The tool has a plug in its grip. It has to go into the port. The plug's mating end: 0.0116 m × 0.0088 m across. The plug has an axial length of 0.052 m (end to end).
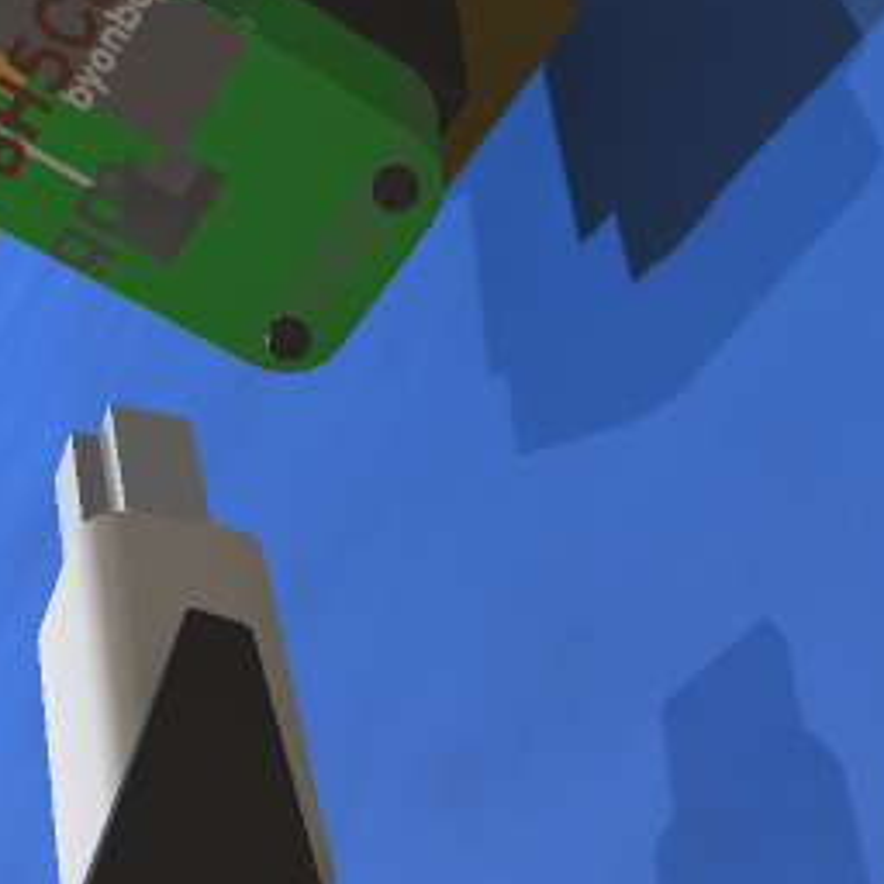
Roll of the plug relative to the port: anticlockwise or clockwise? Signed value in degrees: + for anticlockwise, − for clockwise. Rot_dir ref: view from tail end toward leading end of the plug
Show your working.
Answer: Across its leading end, its midline runs from [76, 455] to [182, 473]
Matched to the port, that would run from [80, 446] to [178, 481]
So it's rolled about 12° anticlockwise
Final answer: 12
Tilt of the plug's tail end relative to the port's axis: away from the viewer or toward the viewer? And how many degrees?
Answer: 3° away
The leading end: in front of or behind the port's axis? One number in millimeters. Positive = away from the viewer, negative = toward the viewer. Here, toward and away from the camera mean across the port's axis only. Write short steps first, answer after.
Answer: Leading end at [130, 464], port at [168, 205]
Gap along the axis ≈ 45.6 mm
Pushed straight in, it lands at [172, 201]
Its miss has a component of 5.2 px toward the viewer
Scale that way ≈ 8.97 px/mm
Offset = 5.2 / 8.97 = 0.6 mm
Final answer: -0.6
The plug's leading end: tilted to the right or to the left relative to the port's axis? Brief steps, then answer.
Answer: Leading end at [130, 464]
20 mm back along its center line: [157, 640]
If it were straight, that would be at [104, 625]
The difference has a component of 55.1 px to the right
At about 14.0 px/mm, that's 55.1 / 14.0 = 3.9 mm
Its tail end leans asin(3.9 / 20) = 11° that way, so its leading end points to the left
Final answer: left
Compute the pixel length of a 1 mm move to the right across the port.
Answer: 10.1
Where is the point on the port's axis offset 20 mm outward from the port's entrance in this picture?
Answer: [151, 307]
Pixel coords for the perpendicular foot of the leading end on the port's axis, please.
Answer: [125, 469]
